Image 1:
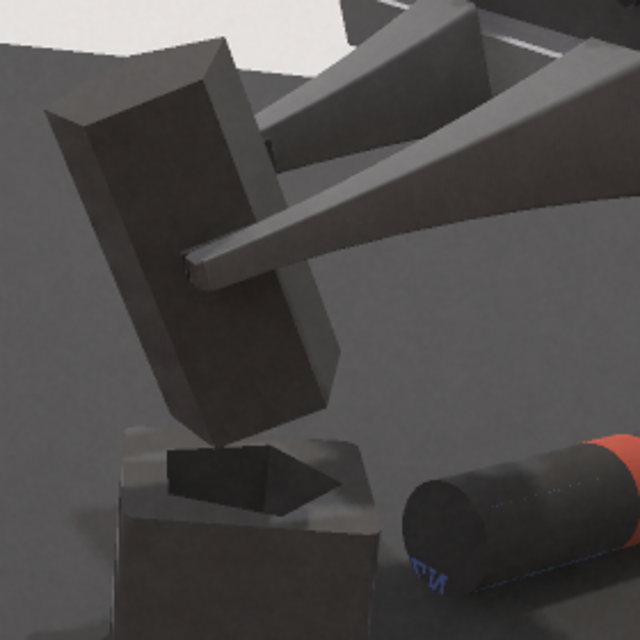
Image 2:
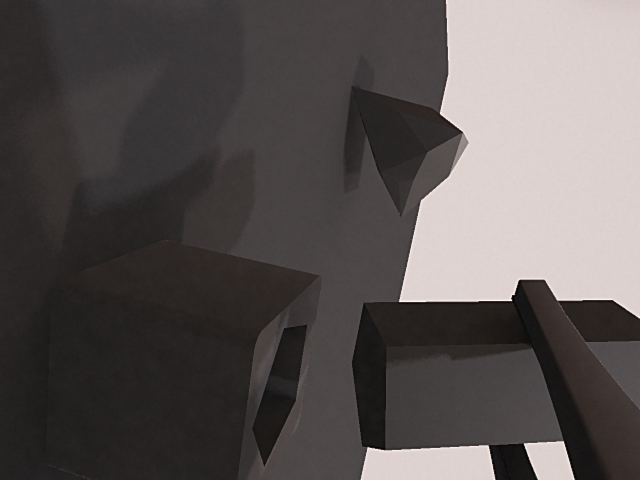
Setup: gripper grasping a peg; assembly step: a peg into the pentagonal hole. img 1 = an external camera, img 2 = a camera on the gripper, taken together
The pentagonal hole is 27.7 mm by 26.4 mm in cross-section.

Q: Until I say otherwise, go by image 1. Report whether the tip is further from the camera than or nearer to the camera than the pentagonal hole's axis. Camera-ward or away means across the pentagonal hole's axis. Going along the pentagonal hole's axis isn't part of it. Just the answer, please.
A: nearer

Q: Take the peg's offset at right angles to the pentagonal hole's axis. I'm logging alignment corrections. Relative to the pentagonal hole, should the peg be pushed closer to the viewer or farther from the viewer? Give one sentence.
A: It should be pushed farther from the viewer.

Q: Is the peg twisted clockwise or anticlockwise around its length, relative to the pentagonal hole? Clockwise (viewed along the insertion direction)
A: anticlockwise

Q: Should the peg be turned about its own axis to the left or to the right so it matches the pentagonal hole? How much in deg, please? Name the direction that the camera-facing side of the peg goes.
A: left, 23°

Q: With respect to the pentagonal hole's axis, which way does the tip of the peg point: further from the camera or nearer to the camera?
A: further
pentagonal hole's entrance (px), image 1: (245, 477)
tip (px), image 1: (259, 395)
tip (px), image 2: (368, 380)
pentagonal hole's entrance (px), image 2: (282, 388)
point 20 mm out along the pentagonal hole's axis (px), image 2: (387, 418)
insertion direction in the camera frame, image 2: [-0.95, -0.21, 0.23]
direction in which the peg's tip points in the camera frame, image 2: [-0.99, -0.01, -0.16]
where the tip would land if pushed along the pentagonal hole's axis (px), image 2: (286, 358)
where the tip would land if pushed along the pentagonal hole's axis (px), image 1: (249, 493)

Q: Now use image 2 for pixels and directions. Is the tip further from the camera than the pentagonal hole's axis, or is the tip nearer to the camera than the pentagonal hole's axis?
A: nearer

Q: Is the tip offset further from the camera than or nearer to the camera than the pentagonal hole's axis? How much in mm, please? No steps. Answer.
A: nearer, 3.3 mm
